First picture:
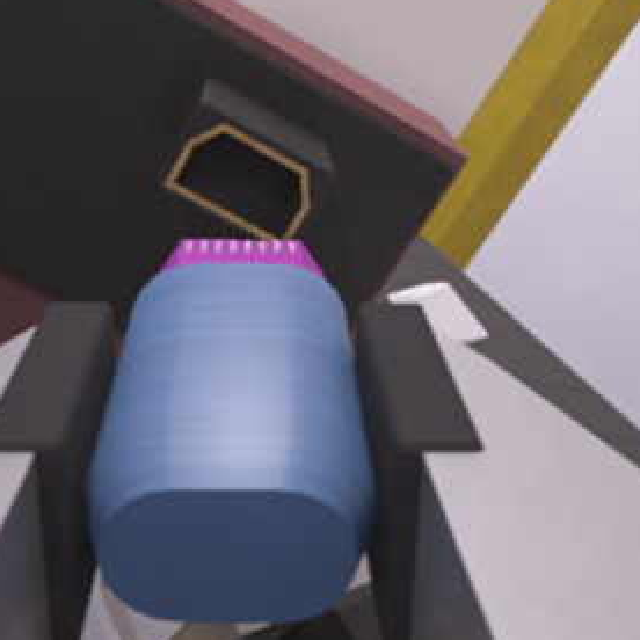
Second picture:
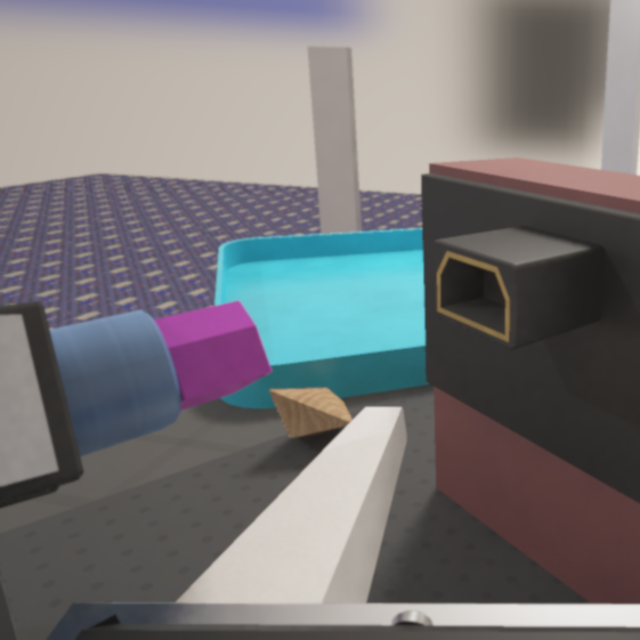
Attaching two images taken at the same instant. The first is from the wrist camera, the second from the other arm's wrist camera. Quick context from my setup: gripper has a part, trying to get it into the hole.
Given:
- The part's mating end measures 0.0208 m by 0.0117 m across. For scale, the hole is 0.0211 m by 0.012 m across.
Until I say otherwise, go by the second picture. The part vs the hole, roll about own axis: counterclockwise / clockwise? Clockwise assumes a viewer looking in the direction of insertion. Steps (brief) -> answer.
Across its tip, its midline runs from (227, 311) to (252, 383)
Matched to the hole, that would run from (233, 312) to (245, 381)
So it's rolled about 30° counterclockwise
Answer: counterclockwise

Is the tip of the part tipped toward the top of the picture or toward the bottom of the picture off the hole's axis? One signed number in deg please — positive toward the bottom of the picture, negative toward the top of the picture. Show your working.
Tip at (239, 347)
20 mm back along its center line: (86, 390)
If it were straight, that would be at (85, 384)
The difference has a component of 6.1 px toward the bottom of the picture
At about 7.49 px/mm, that's 6.1 / 7.49 = 0.8 mm
Its tail end leans asin(0.8 / 20) = 2° that way, so its tip points toward the top of the picture
Answer: -2

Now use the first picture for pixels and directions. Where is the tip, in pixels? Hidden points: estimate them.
(241, 282)

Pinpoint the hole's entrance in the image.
(245, 182)

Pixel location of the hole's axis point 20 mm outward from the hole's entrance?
(243, 220)

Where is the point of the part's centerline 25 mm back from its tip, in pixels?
(236, 382)

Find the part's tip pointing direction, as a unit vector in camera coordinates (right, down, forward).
[0.01, -0.42, 0.91]

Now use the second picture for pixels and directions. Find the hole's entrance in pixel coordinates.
(471, 292)

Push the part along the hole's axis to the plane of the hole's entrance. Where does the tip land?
(471, 292)

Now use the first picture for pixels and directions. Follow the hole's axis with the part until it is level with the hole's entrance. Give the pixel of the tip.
(244, 182)

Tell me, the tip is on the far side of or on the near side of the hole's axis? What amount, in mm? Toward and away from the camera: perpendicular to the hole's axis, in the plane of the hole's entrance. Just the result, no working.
0.1 mm to the near side
